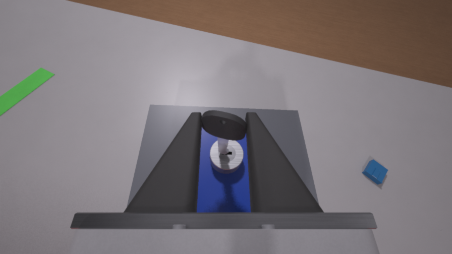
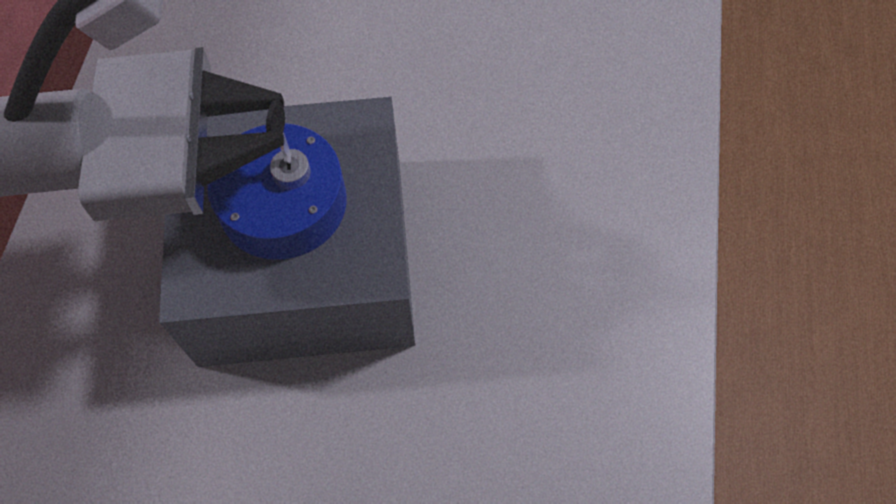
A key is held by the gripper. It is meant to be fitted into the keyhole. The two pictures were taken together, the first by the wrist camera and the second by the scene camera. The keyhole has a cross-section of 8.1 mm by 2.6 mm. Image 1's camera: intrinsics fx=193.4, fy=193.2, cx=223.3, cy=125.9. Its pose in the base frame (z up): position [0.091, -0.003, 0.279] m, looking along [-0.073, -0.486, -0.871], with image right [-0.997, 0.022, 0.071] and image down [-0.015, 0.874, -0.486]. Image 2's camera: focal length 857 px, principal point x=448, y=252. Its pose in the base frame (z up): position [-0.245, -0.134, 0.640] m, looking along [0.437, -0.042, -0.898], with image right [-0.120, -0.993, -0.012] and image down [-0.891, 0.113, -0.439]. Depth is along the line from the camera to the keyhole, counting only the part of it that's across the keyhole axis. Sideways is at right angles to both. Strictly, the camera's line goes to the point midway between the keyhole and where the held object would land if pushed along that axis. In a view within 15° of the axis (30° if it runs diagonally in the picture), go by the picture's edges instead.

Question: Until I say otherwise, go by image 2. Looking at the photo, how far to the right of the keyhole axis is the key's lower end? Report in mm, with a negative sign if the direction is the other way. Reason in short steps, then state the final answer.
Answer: Tip at x=288, y=161, keyhole at x=288, y=165
Gap along the axis ≈ 0.2 mm
Pushed straight in, it lands at x=288, y=162
Its miss has a component of 1.0 px to the right
Scale that way ≈ 1.47 px/mm
Offset = 1.0 / 1.47 = 0.7 mm
Answer: 0.7
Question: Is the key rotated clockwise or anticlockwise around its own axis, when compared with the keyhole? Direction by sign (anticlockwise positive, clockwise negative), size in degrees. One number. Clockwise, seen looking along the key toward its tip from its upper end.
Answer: -15
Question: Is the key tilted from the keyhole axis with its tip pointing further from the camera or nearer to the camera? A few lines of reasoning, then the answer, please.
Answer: If it were straight, the key would be seen about 34° from end-on
It's seen about 38° from end-on
Its upper end leans 38 - 34 = 4° further from the camera, so its tip points nearer to the camera
Answer: nearer
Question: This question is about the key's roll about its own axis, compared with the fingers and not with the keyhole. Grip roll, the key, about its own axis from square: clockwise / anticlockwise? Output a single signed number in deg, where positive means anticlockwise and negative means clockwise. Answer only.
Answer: -15
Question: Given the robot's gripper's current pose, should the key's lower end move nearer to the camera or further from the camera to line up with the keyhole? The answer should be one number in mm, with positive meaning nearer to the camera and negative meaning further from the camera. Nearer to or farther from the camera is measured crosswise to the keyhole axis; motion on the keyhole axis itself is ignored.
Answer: 2.3
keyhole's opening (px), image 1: x=226, y=153
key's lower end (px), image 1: x=223, y=152
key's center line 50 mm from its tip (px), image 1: x=223, y=120
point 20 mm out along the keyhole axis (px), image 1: x=229, y=142
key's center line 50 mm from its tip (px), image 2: x=273, y=115
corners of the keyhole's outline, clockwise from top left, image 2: x=286, y=160, x=290, y=159, x=291, y=169, x=287, y=170
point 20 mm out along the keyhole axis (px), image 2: x=283, y=149
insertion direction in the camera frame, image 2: [0.01, 0.44, 0.90]
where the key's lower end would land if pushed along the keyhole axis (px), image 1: x=223, y=152
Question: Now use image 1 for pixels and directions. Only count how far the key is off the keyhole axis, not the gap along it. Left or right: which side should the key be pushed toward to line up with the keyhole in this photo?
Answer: right
